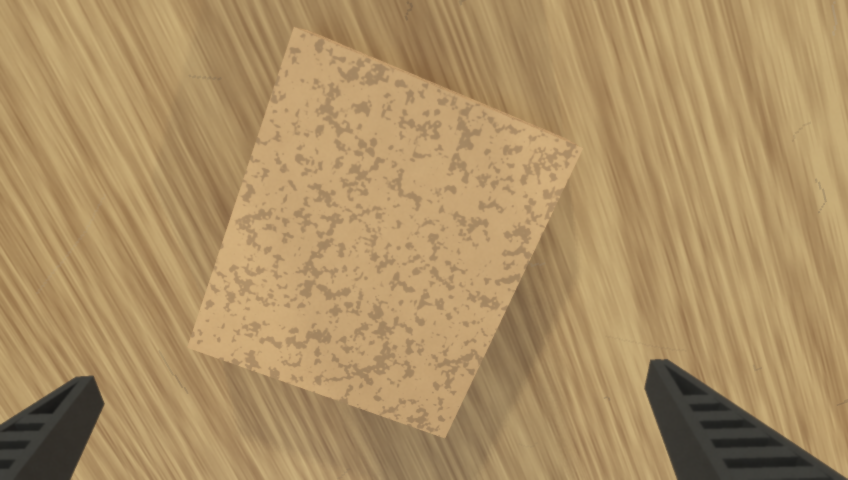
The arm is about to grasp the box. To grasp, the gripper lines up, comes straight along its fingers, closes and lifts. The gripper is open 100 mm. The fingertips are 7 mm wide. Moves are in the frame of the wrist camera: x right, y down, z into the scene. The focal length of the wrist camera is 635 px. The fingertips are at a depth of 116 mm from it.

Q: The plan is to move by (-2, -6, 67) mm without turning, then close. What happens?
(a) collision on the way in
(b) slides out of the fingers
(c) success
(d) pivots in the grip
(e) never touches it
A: a
